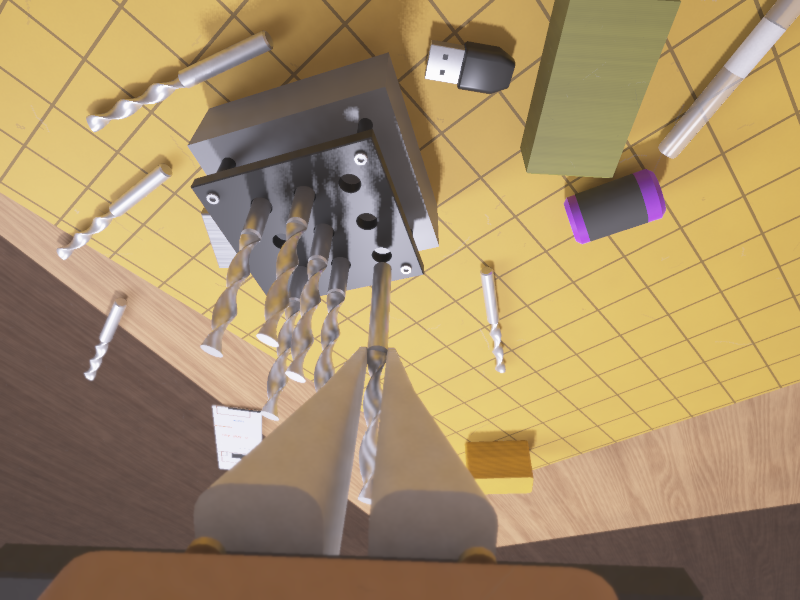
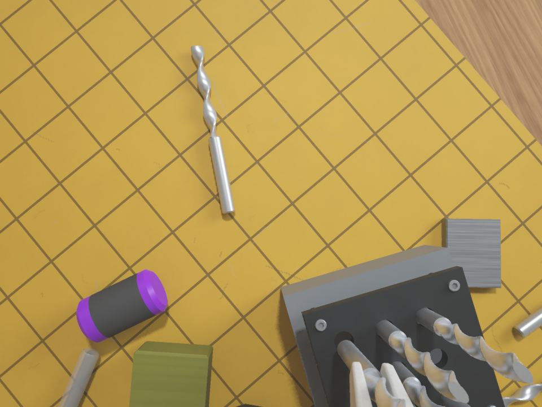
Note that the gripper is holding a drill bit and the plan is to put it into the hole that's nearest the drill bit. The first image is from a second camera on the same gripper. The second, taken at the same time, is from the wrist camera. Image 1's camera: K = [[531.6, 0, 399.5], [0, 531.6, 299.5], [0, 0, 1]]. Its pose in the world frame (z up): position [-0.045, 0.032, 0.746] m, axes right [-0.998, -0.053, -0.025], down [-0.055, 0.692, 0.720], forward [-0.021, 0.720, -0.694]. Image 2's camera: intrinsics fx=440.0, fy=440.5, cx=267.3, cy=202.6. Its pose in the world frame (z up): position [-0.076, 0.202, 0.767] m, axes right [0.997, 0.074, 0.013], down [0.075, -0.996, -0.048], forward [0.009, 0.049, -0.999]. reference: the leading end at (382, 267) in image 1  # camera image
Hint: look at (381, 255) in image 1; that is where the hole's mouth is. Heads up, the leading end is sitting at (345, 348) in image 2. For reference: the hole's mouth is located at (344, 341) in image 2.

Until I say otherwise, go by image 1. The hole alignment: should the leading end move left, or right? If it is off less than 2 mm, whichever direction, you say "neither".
neither

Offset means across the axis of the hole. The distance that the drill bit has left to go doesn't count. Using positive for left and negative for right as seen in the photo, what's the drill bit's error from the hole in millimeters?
-1 mm

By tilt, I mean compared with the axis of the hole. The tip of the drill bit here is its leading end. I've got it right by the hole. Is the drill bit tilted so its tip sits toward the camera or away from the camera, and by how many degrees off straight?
Tip toward the camera, 3°
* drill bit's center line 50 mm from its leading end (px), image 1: (375, 389)
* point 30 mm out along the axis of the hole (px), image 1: (377, 316)
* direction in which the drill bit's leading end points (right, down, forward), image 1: [0.02, -0.75, 0.66]
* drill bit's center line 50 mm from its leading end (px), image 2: (384, 396)
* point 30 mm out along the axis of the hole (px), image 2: (362, 367)
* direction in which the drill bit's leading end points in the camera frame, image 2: [-0.01, 0.10, 1.00]
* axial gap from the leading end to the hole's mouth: 7 mm
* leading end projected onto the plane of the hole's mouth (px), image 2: (342, 343)
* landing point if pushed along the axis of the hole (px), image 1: (383, 253)

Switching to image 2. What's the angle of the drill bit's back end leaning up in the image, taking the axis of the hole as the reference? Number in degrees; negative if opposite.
3
